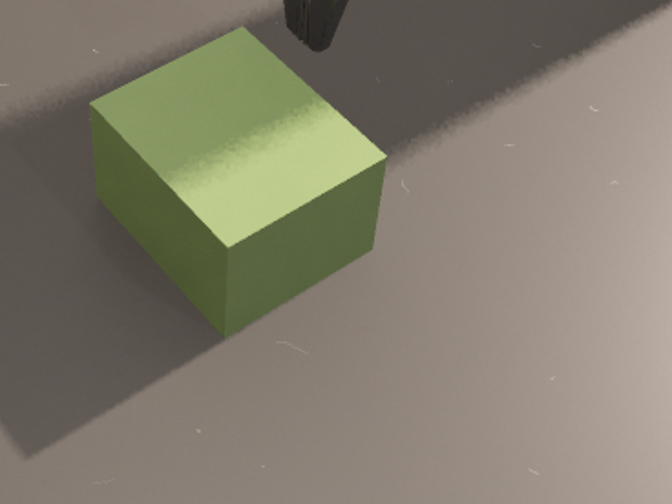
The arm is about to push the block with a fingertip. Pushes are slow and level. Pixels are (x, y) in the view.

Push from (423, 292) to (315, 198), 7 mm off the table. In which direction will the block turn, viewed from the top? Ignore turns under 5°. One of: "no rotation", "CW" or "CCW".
CCW
